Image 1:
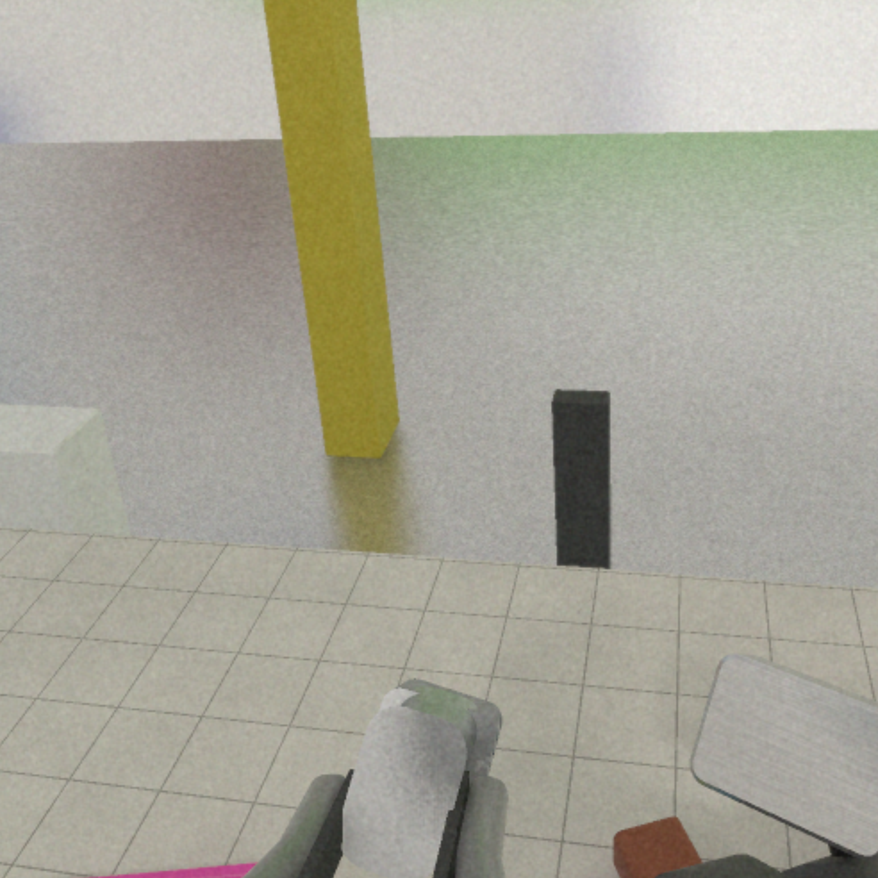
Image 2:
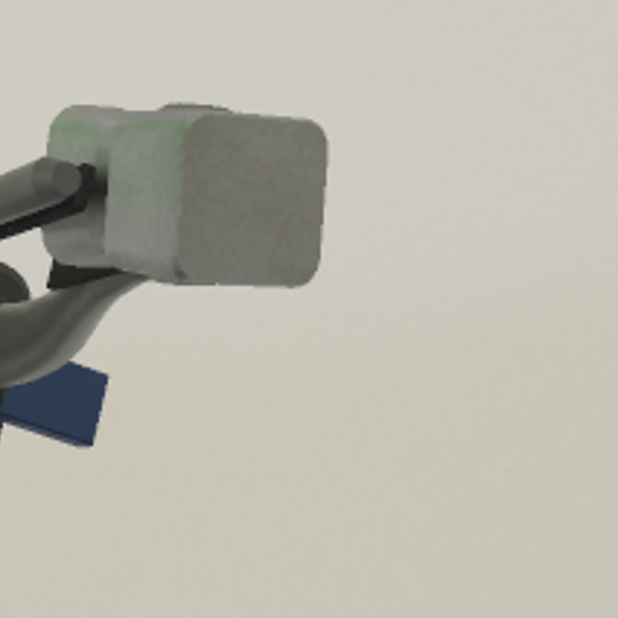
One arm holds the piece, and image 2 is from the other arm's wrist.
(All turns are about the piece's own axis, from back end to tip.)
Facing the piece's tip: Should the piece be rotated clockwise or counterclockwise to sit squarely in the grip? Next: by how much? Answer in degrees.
16.6° clockwise

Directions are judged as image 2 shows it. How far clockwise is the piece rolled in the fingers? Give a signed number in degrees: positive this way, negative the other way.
-16.6

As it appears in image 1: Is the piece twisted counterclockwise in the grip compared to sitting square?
no

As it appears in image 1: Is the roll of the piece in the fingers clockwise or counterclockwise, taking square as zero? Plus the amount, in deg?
16.6° clockwise
